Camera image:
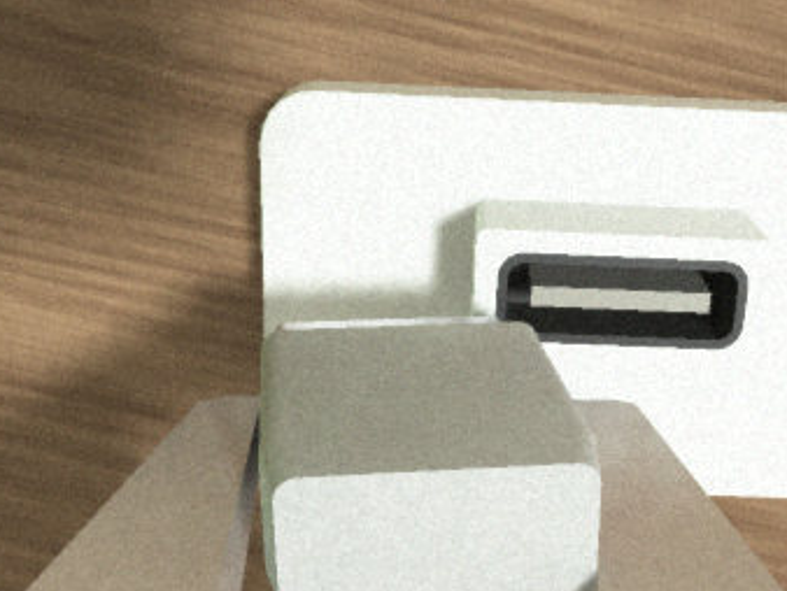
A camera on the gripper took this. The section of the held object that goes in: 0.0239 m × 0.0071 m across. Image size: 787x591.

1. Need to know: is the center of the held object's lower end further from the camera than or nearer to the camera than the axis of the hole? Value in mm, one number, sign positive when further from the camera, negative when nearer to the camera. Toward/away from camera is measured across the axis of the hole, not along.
1.2
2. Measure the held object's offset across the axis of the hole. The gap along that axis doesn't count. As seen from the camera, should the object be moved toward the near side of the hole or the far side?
near
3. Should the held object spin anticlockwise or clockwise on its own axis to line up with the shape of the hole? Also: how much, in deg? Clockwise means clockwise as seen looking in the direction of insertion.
2° clockwise
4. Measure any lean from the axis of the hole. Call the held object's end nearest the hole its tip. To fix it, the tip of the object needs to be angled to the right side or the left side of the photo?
It needs to be angled to the right side.
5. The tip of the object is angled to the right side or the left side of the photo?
It is angled to the left side.
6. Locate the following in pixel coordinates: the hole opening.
(621, 301)
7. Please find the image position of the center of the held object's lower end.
(392, 351)
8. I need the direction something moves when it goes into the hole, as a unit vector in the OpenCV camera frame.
[-0.02, -0.42, 0.91]
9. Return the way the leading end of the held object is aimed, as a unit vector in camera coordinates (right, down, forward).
[-0.15, -0.41, 0.90]
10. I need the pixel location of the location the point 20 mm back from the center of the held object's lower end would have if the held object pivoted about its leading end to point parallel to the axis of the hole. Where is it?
(380, 426)
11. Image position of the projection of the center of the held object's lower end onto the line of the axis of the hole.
(626, 316)
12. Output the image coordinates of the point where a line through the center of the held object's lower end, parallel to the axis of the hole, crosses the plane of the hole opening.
(394, 335)
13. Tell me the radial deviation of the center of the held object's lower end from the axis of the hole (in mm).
24.4
